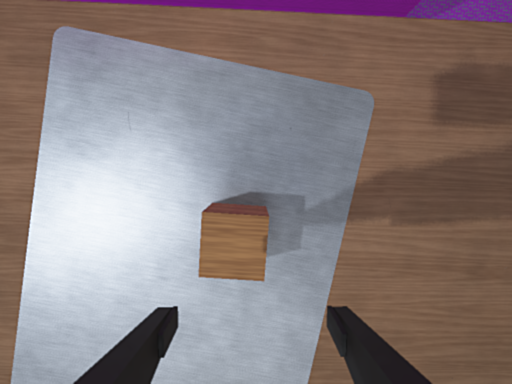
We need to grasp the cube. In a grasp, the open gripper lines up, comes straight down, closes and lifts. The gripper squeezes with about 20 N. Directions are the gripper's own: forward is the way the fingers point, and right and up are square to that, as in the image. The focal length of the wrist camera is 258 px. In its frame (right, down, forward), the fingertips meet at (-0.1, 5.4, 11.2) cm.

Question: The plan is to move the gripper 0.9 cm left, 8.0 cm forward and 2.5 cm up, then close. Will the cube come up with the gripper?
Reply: Yes

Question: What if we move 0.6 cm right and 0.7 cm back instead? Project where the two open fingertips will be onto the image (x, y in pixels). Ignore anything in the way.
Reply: (187, 325) and (345, 325)

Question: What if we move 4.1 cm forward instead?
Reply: (198, 275) and (306, 275)
